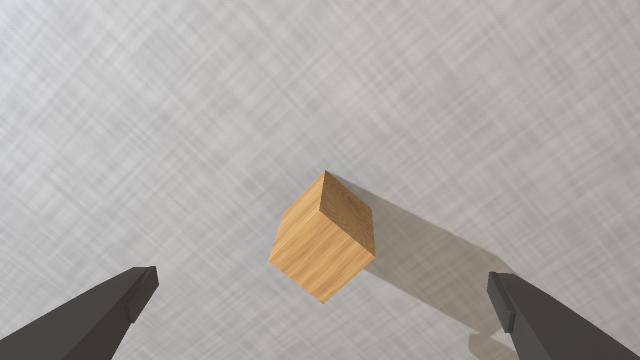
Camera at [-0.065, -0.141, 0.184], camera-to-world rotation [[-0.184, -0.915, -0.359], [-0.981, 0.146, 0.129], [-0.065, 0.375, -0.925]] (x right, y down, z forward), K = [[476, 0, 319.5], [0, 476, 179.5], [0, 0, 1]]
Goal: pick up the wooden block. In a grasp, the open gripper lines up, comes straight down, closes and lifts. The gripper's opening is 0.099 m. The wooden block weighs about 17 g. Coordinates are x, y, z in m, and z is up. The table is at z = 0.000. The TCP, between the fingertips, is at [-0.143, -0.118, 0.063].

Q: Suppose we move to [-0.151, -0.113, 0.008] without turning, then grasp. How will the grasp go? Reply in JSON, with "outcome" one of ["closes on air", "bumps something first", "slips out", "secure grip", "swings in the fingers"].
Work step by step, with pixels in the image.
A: Open fingertips: [202, 218] and [440, 220]
Their height above the table: 0.008 m
Way in: clear.
The fingers overlap it by 0.031 m from their tips.
Width at the pads: 0.037 m
Once gripped, the pads press on it head-on.
Weight: about 17 g
Center of mass: [324, 232], 0.000 m horizontally from the middle of where it's gripped
The pads can hold that.
Answer: {"outcome": "secure grip"}

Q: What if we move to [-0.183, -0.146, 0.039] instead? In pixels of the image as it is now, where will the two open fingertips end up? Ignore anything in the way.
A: [283, 319] and [553, 326]

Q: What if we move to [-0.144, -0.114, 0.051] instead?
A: [161, 259] and [464, 264]
